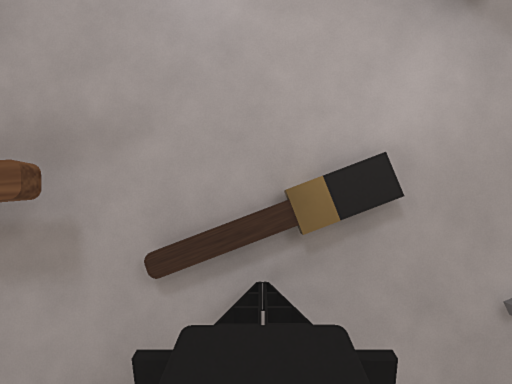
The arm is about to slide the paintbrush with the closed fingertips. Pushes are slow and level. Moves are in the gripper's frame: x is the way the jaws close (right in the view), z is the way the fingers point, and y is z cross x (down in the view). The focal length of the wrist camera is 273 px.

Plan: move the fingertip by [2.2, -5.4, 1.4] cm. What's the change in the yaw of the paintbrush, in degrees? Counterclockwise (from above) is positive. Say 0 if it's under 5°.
0

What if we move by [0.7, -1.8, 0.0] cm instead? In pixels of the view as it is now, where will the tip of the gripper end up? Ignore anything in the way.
[272, 261]

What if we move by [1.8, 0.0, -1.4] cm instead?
[291, 297]
